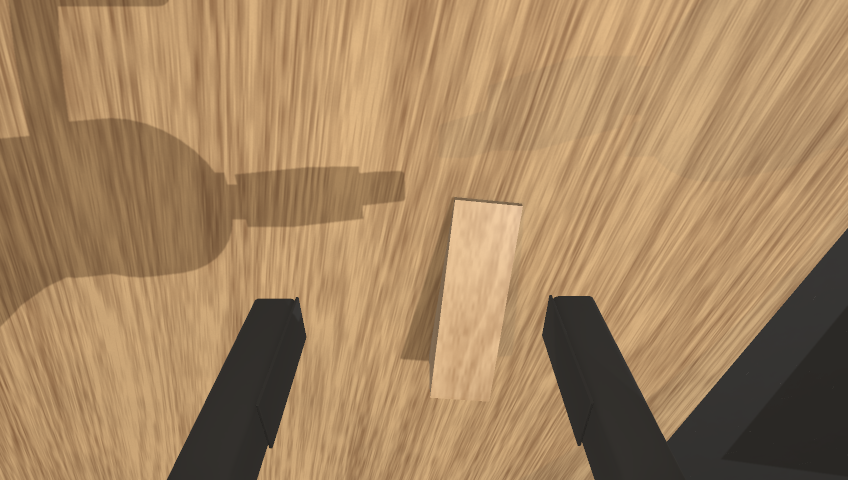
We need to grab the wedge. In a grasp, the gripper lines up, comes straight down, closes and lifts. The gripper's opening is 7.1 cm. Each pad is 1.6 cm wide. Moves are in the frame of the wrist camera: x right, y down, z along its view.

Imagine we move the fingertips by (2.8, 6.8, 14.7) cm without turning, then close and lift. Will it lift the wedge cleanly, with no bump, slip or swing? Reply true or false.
false

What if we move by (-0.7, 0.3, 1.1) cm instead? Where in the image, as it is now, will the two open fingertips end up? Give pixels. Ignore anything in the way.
(289, 321) and (512, 319)

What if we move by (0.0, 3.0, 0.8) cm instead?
(309, 410) and (538, 408)

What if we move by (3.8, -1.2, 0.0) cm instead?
(431, 278) and (673, 276)
